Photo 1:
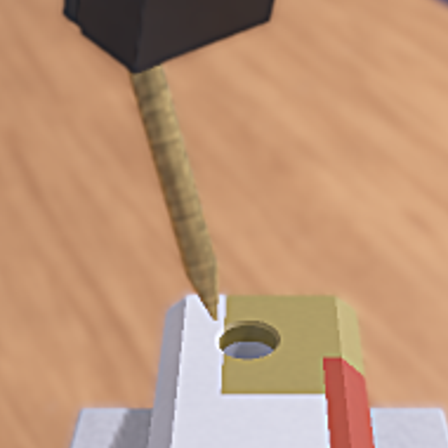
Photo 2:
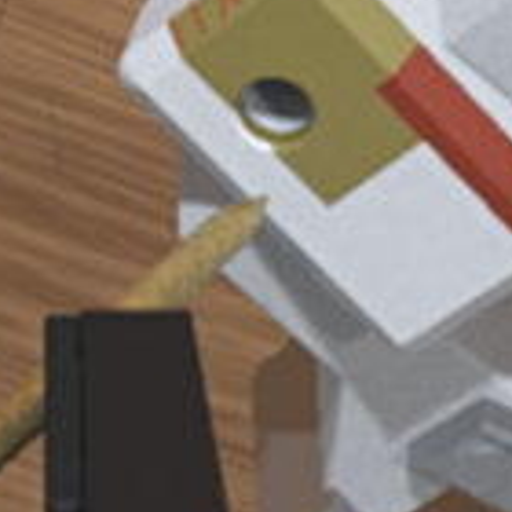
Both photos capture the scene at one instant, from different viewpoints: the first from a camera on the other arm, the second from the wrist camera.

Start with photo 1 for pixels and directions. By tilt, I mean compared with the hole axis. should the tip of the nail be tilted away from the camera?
yes
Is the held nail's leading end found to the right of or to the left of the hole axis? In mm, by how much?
2.5 mm left
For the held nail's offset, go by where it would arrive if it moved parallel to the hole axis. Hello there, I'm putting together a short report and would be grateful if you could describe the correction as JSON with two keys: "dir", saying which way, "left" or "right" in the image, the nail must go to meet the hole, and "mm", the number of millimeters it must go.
{"dir": "right", "mm": 2.5}
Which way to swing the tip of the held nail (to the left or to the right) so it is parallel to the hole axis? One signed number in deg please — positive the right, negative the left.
-14
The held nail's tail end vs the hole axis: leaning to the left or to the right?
Left
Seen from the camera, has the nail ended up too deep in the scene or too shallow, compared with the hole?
Too shallow
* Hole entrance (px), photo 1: (247, 339)
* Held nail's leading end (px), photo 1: (215, 320)
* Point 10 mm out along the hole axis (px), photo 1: (246, 231)
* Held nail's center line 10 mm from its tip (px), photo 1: (181, 196)
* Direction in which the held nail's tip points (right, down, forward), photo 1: [0.25, 0.94, 0.24]
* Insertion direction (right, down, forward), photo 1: [0.00, 0.86, 0.50]
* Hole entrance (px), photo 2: (274, 114)
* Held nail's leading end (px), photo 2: (266, 197)
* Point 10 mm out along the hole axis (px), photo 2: (248, 202)
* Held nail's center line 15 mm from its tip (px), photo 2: (134, 315)
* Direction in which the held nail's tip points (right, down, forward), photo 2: [0.55, -0.53, 0.65]
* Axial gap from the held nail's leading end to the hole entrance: 3.8 mm
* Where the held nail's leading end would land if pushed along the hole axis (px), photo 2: (276, 164)
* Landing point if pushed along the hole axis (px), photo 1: (216, 359)
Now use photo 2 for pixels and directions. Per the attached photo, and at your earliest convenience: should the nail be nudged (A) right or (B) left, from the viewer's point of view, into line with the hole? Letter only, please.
B
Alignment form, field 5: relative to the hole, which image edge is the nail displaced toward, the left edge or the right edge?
Right edge
